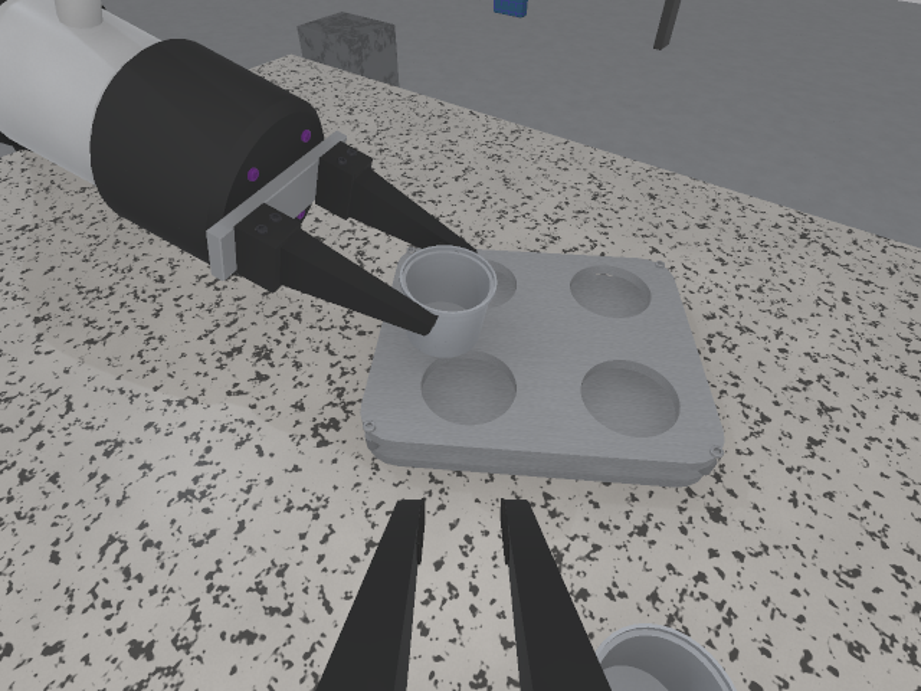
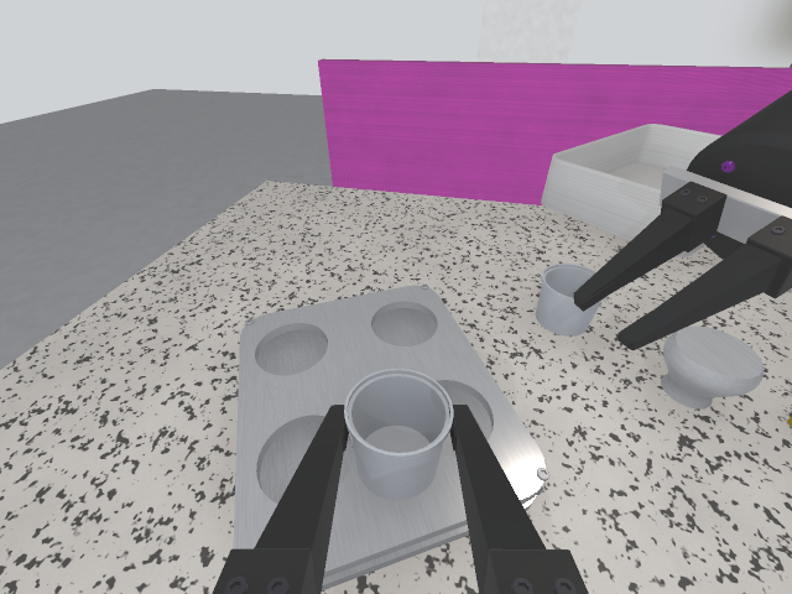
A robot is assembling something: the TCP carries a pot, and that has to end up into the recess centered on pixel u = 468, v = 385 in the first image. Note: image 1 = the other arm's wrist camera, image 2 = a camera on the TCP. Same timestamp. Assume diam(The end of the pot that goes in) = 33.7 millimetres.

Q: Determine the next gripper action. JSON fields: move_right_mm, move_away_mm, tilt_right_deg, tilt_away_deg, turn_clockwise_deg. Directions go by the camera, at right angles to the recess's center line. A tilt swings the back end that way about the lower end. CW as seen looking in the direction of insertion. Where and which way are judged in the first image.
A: {"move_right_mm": 11.3, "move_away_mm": -31.1, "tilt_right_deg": -5, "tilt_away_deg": 4, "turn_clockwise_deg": 0}
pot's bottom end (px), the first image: x=443, y=328
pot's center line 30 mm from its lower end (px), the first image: x=448, y=280
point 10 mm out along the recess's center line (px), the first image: x=469, y=369
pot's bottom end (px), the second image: x=396, y=459
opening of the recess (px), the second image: x=449, y=414
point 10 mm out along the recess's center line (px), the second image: x=451, y=401
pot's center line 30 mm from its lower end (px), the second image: x=398, y=409
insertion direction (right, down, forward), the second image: [0.01, 0.78, 0.62]
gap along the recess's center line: 2 mm
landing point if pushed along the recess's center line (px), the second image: x=396, y=461
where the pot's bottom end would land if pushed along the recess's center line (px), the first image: x=443, y=331
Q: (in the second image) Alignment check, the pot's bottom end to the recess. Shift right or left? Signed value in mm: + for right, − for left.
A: +21
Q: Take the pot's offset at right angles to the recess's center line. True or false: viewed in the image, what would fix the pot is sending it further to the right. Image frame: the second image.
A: True
